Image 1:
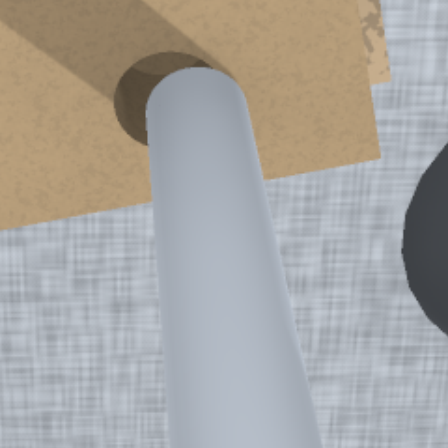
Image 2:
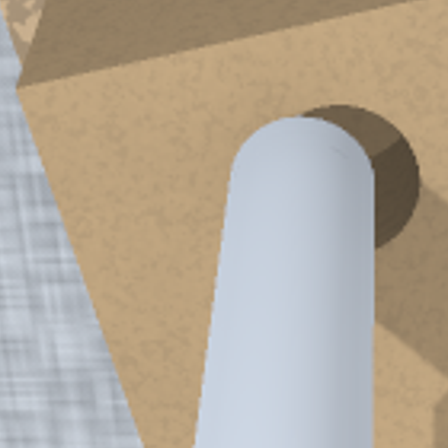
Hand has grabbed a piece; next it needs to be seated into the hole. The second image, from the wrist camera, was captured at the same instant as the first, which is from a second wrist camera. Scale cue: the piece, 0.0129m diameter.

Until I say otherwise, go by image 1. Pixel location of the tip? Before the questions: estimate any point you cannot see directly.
[196, 112]
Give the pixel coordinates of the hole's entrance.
[169, 101]
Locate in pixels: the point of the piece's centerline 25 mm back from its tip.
[213, 229]
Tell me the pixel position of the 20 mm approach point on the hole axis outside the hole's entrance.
[179, 190]
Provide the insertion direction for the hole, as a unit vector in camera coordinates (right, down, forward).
[-0.03, -0.37, 0.93]
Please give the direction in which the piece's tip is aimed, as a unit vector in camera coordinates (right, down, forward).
[-0.03, -0.37, 0.93]
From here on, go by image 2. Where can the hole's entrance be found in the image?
[340, 183]
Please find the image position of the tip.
[302, 187]
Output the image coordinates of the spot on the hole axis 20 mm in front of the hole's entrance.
[336, 291]
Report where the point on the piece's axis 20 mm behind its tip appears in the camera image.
[294, 296]
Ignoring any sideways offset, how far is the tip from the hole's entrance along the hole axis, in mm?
1.8 mm
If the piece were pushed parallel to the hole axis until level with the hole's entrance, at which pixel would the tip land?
[303, 177]
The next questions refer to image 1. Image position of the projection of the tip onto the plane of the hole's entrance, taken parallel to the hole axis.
[195, 104]
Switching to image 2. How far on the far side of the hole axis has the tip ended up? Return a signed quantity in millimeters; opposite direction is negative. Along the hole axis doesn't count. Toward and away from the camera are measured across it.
-0.2
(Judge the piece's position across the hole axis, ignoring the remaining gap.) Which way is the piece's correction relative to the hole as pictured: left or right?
Right
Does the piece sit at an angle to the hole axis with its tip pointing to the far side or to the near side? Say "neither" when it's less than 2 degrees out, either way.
neither
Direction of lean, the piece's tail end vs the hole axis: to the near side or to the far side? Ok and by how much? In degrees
0 degrees
